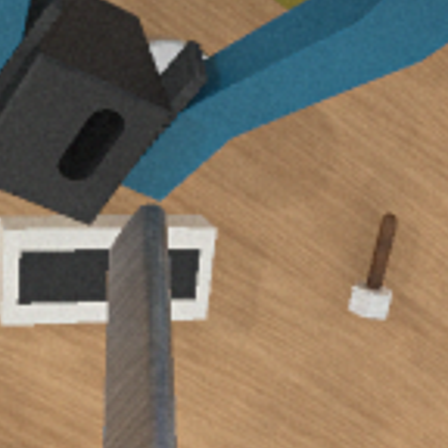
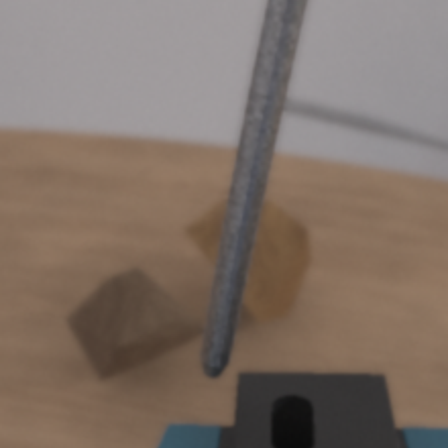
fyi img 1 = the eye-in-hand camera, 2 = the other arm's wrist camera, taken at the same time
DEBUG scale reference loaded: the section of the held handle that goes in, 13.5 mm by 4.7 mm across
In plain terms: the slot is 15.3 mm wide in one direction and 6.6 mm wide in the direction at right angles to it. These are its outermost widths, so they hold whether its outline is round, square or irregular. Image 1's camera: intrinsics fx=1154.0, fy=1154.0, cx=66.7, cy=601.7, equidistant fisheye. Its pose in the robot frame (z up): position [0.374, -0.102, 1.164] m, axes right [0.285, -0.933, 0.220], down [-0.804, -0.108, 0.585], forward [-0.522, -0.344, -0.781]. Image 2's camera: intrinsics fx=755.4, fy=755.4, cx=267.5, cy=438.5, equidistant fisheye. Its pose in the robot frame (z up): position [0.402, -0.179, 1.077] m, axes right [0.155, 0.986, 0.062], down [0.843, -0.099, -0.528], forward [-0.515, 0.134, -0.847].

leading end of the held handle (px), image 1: (137, 222)
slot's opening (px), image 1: (91, 145)
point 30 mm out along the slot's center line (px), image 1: (117, 255)
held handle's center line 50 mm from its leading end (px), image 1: (138, 410)
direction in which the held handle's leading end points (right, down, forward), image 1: [0.04, -0.76, 0.65]
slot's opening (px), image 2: (292, 424)
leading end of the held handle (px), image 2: (213, 363)
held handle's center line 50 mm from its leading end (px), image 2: (278, 42)
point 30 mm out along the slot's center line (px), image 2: (298, 242)
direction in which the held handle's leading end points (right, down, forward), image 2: [-0.19, 0.75, 0.63]
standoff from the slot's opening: 6 mm
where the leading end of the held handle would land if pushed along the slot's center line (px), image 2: (215, 397)
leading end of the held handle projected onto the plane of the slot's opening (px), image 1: (131, 200)

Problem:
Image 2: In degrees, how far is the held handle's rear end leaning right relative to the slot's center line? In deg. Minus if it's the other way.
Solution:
+11

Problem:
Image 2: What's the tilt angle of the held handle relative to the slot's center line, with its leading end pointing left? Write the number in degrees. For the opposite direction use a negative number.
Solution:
+11

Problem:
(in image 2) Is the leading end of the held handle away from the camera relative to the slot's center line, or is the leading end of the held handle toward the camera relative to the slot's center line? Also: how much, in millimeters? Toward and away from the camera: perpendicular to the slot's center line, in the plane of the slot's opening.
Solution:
away, 7 mm

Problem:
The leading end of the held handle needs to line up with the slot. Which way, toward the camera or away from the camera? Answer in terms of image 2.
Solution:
toward

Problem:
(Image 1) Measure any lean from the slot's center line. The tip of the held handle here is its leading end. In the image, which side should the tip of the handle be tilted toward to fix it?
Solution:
Left
